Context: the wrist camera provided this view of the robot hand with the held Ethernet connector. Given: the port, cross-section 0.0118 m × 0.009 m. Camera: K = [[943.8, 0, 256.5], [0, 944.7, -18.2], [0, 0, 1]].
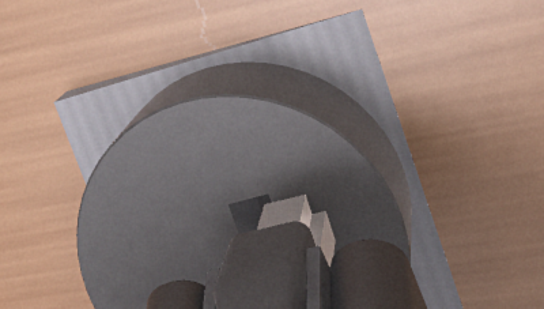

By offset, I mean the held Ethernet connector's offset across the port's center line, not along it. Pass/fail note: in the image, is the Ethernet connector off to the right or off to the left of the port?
Off to the right
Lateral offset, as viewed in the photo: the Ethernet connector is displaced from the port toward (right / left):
Right
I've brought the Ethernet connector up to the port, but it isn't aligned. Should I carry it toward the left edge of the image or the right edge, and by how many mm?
The left edge, 5.3 mm
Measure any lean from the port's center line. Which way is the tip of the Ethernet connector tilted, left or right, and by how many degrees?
Left, 2 degrees
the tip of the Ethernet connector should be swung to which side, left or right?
right
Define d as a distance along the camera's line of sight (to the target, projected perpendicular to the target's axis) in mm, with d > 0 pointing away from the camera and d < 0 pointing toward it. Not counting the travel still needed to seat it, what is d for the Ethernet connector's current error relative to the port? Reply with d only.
-3.4
